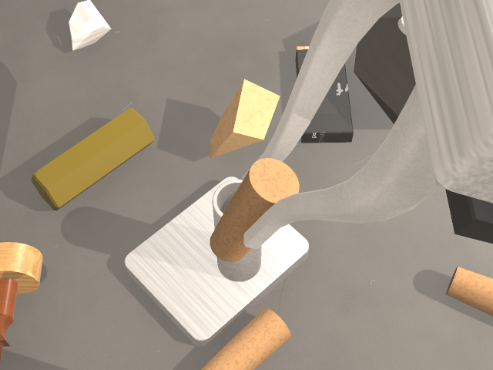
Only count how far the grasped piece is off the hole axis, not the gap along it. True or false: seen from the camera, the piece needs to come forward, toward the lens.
False
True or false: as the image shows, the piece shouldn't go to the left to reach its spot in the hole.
True
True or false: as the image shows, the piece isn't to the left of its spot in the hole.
False
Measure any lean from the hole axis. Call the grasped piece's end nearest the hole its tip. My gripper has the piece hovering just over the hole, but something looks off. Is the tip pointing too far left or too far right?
Too far left.
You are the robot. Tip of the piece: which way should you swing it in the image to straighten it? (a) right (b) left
a
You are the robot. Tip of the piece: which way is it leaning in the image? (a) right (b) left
b
